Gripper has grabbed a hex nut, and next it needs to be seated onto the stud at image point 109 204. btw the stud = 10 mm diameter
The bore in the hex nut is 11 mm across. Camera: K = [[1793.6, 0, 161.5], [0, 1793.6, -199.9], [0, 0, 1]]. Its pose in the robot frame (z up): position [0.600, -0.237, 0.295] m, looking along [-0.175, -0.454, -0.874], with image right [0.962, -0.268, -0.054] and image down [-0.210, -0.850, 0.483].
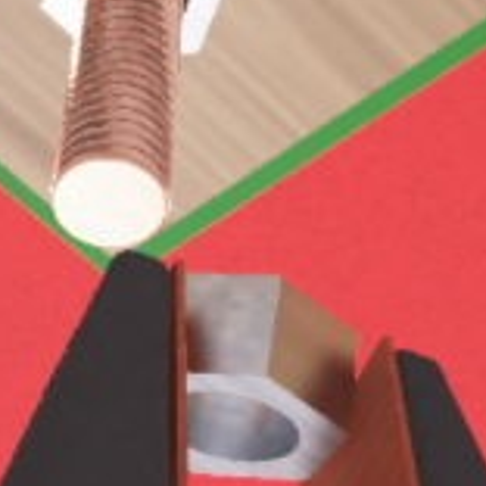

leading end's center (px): (245, 326)
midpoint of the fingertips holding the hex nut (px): (243, 370)
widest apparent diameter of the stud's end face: 117 px
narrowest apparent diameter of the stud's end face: 89 px
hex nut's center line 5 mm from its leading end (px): (235, 384)
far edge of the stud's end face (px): (107, 248)
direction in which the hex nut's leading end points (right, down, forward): [0.18, -0.70, 0.69]
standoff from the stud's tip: 8 mm
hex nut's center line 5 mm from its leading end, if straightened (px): (244, 374)
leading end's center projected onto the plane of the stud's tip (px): (246, 256)

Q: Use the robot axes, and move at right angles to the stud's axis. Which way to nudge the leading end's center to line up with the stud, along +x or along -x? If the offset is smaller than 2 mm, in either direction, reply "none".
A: -x

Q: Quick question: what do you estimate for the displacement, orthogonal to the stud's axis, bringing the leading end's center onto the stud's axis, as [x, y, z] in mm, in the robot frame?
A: [-9.6, 8.0, 0.0]

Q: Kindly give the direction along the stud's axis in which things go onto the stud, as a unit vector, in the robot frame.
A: [0.00, 0.00, -1.00]

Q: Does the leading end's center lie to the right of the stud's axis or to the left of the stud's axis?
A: right

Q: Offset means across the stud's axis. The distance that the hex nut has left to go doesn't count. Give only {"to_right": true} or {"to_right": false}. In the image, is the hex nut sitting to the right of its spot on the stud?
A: {"to_right": true}

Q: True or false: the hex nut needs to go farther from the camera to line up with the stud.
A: False

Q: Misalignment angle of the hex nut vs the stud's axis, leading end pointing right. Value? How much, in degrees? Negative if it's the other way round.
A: 7

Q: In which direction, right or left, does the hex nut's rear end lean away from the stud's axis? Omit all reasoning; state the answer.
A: left

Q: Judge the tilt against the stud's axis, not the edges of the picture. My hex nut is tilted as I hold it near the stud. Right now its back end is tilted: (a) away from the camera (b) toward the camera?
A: a

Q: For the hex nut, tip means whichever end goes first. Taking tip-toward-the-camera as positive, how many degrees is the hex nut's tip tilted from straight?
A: 16 degrees

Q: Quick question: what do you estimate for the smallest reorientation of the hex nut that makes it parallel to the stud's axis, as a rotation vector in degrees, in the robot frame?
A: [-13, 12, 0]
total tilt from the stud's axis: 18°
